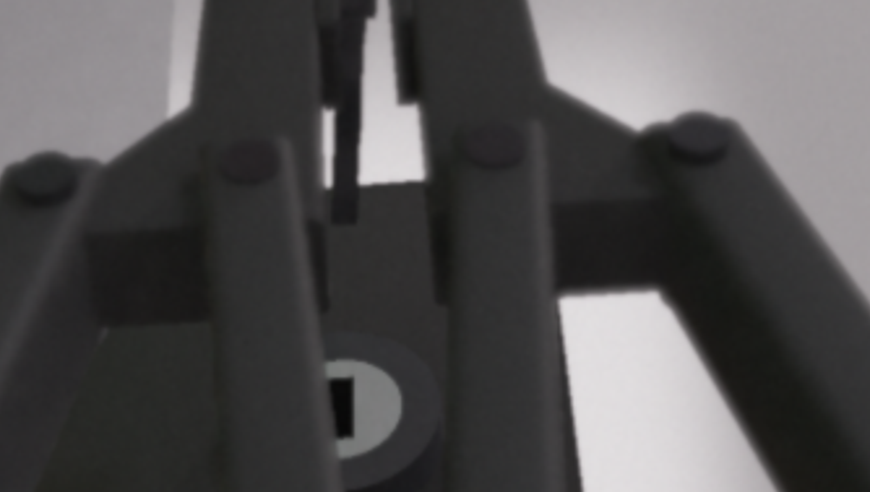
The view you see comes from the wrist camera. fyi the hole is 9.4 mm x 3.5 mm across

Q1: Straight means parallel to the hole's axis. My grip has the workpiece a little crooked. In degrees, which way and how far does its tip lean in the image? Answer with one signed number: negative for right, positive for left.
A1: 8°

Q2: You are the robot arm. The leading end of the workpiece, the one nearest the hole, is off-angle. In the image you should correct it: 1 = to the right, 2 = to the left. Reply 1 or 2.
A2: 1

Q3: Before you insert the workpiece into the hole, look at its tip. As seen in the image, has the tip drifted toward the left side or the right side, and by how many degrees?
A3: The left side, 8 degrees

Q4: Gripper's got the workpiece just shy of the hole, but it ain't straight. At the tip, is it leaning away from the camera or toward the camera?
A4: Toward

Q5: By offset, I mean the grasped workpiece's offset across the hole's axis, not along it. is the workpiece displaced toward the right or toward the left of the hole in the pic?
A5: toward the right

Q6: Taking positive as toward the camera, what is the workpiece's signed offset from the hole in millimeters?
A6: +2 mm

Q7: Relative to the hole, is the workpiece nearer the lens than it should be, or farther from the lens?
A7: Nearer

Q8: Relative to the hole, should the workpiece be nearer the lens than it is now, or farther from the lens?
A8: Farther
